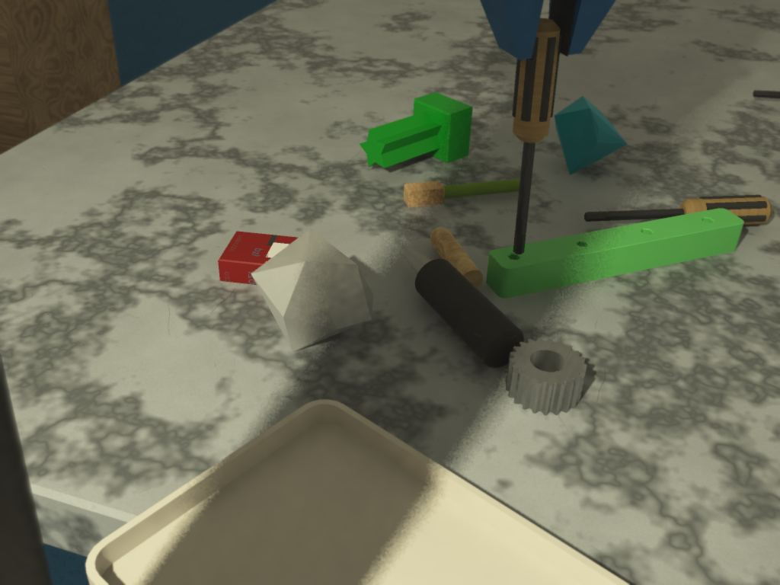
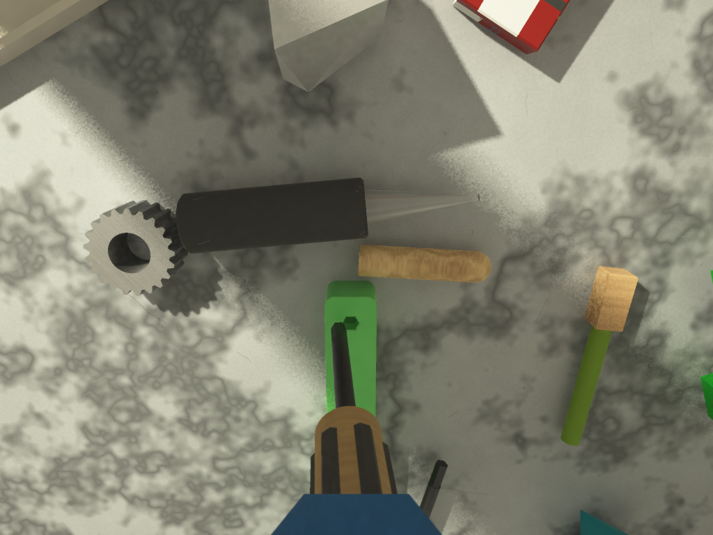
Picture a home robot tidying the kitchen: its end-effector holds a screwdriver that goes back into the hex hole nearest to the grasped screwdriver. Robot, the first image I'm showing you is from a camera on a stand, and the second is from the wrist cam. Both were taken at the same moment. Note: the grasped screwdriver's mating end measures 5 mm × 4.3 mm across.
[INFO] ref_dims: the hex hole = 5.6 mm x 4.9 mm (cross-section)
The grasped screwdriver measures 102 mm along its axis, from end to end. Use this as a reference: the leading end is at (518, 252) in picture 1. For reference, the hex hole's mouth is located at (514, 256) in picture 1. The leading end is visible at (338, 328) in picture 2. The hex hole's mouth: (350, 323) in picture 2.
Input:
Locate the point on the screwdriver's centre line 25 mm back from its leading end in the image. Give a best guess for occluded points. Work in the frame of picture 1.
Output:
(523, 201)

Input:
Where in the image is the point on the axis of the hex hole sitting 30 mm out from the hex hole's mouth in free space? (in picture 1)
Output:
(521, 197)

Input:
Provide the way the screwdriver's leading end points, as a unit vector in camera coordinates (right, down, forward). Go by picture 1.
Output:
[-0.01, 0.87, 0.50]

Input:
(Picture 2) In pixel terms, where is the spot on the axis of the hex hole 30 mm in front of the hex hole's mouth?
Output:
(349, 367)

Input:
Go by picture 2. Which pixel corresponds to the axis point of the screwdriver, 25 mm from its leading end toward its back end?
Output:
(341, 365)

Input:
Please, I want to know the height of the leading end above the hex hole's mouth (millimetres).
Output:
4

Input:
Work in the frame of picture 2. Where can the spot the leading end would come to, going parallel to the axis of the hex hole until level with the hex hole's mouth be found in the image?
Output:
(338, 322)

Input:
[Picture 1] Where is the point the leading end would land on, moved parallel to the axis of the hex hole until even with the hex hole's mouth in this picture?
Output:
(517, 260)

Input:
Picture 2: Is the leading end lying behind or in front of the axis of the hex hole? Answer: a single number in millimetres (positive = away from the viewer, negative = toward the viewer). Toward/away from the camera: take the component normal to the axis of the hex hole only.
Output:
0

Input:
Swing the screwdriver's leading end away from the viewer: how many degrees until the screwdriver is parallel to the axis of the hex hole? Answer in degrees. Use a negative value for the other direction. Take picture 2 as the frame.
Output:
0

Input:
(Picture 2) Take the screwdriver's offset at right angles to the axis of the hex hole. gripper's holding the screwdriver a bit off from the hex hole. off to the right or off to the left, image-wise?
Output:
to the left

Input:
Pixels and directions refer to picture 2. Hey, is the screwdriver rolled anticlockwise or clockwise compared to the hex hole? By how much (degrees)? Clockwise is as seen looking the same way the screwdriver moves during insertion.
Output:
0°
